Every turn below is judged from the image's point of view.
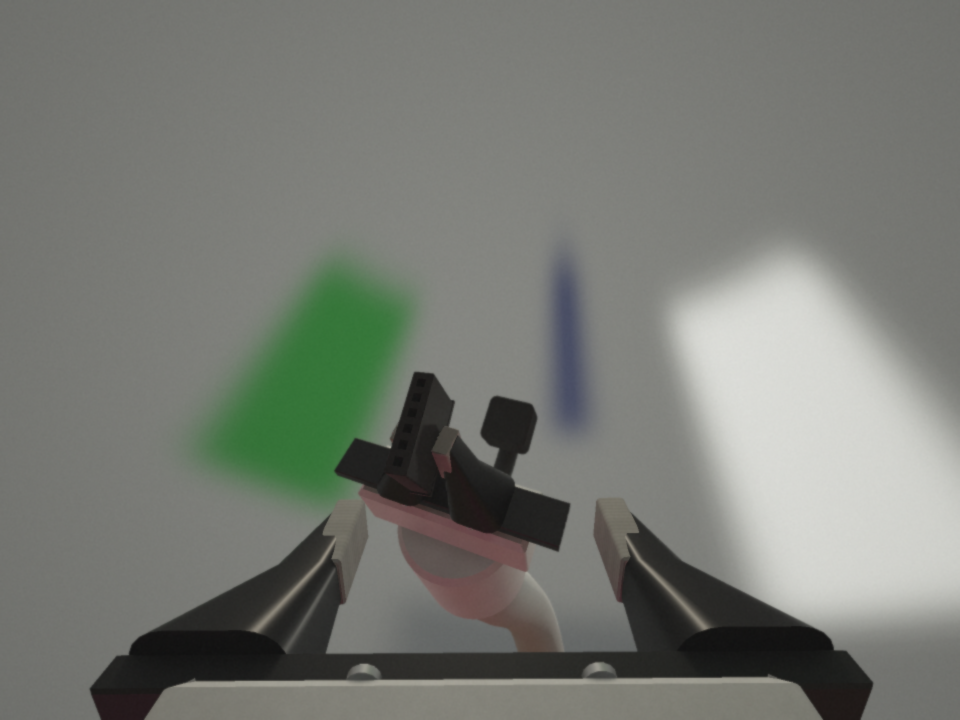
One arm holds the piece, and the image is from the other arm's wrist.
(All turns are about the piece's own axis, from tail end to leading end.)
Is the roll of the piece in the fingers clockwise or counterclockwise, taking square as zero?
counterclockwise

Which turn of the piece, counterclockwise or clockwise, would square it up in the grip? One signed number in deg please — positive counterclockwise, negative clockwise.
-7
